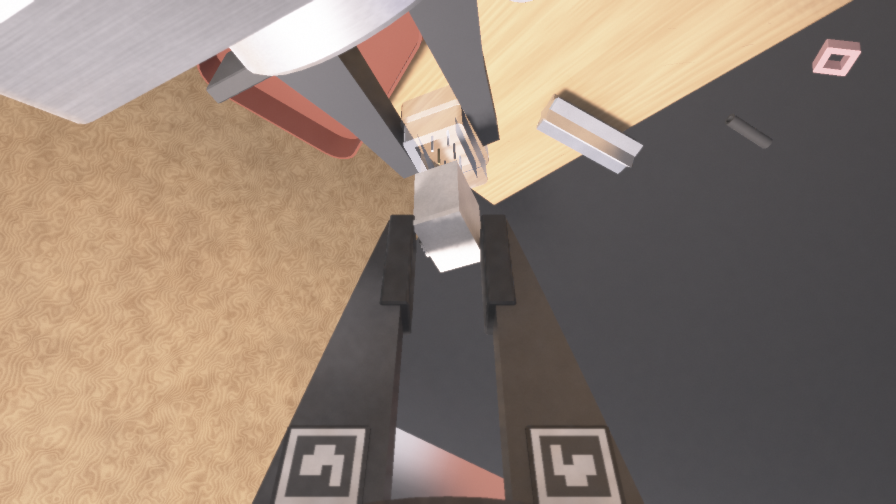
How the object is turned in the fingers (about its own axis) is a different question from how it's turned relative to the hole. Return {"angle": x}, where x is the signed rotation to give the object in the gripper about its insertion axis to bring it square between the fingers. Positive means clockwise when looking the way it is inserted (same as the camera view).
{"angle": 22}

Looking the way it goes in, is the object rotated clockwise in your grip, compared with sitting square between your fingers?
No

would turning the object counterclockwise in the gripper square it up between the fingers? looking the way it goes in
no
